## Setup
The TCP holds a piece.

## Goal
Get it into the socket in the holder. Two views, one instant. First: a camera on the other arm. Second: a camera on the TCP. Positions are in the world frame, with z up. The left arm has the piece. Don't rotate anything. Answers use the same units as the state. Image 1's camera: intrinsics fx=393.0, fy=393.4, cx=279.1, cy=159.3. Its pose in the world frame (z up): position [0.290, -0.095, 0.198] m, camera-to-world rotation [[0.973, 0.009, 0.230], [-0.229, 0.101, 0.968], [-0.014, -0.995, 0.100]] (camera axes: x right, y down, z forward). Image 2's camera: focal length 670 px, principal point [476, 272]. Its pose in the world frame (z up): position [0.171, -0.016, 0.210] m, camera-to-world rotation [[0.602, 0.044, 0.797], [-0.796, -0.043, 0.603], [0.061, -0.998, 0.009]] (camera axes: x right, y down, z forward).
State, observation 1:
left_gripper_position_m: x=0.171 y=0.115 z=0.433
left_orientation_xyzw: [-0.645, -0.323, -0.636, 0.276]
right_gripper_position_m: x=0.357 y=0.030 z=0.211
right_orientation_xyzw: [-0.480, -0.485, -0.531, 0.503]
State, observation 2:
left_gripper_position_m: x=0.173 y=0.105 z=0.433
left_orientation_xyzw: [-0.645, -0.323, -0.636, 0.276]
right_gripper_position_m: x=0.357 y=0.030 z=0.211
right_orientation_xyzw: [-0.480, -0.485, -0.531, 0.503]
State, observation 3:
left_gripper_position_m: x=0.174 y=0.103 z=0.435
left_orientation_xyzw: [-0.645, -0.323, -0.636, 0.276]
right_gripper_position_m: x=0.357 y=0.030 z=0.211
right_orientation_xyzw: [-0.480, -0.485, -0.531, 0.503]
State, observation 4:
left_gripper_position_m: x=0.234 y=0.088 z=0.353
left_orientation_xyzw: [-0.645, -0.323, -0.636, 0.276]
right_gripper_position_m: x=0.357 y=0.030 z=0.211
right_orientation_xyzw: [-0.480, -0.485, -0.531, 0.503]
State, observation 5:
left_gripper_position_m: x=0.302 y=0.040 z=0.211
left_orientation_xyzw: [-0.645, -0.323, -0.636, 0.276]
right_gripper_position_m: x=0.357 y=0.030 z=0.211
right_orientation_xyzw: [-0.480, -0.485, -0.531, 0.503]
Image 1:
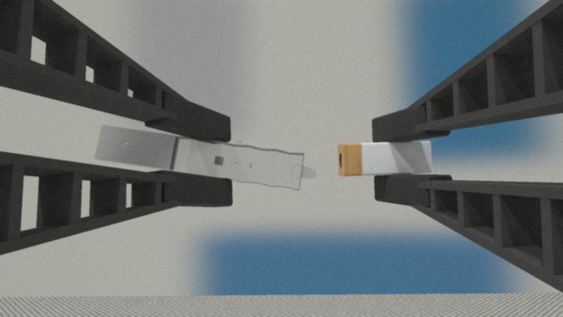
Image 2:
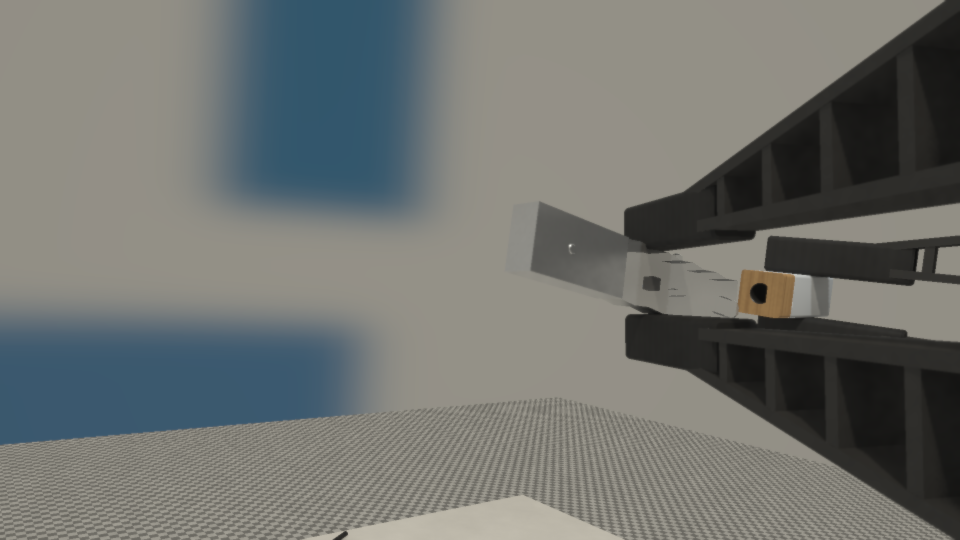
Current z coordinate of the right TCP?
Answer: 0.211
